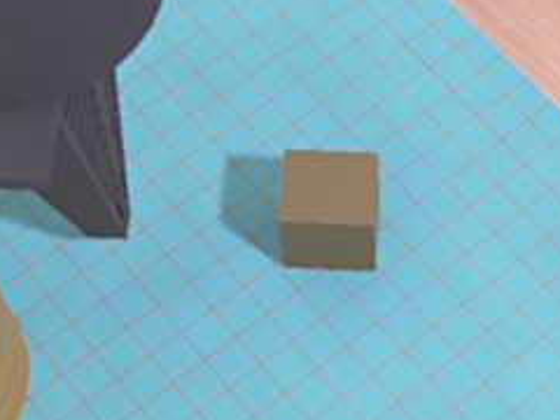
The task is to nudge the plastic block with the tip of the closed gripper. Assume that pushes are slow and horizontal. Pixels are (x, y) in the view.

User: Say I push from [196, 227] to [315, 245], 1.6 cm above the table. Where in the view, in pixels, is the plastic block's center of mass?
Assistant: [331, 211]

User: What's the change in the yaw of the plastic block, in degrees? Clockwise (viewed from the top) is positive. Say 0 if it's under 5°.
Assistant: -23
